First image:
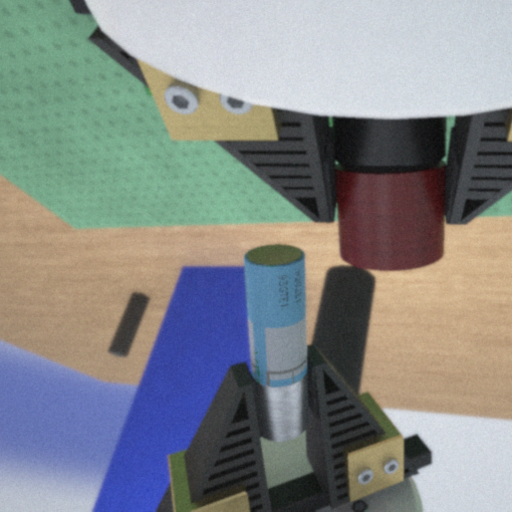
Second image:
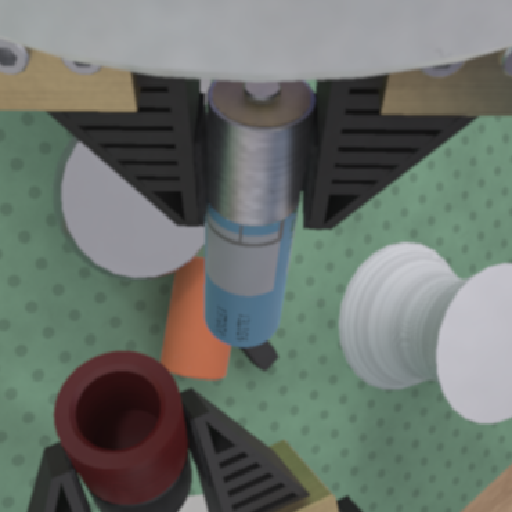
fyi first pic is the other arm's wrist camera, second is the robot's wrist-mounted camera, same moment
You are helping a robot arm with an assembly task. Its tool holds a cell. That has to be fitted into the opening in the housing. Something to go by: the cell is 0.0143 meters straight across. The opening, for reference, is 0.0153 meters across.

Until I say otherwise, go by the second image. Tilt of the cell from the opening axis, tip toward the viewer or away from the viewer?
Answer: Toward

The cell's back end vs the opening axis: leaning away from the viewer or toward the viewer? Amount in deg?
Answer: 2° away

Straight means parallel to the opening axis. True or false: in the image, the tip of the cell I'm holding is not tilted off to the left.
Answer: False

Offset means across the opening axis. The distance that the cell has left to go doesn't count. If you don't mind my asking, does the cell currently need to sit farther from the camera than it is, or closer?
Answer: closer

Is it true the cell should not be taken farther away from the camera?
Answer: Yes
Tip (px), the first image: x=274, y=253
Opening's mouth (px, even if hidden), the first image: x=391, y=251
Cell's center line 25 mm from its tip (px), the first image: x=278, y=344
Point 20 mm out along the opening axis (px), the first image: x=393, y=332
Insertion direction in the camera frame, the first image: [-0.04, -0.94, -0.33]
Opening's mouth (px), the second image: x=117, y=406
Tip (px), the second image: x=241, y=316
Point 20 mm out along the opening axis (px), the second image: x=98, y=350
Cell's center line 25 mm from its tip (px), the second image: x=249, y=225
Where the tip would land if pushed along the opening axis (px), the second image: x=241, y=322
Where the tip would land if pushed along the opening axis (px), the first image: x=273, y=244

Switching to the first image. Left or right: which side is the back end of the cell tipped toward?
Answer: Left

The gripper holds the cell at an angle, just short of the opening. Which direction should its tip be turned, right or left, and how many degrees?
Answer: Left, 3 degrees
